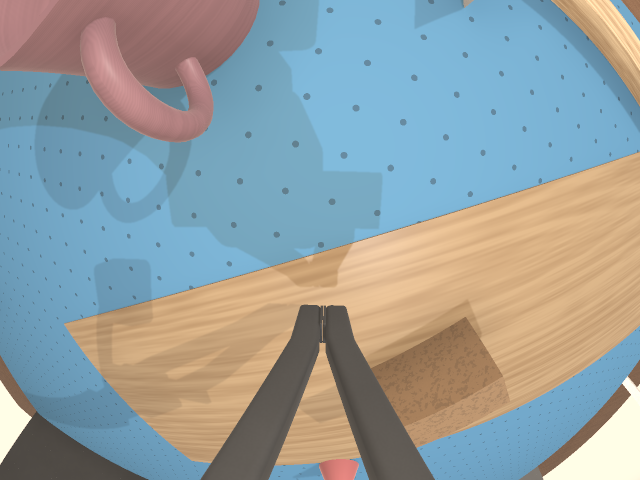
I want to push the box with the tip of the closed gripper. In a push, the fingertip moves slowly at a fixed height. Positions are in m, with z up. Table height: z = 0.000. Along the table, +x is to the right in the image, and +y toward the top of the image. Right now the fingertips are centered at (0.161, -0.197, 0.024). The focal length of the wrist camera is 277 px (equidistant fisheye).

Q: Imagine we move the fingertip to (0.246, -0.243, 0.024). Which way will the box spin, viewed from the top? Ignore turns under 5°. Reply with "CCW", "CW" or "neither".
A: CW

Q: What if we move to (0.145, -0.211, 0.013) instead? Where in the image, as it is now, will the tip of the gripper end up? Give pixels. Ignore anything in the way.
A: (294, 321)

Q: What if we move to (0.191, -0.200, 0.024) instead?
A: (384, 317)

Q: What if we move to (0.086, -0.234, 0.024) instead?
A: (196, 356)

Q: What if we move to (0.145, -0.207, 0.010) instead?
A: (295, 312)

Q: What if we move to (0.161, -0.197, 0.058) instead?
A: (321, 366)

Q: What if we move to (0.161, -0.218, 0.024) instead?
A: (322, 346)
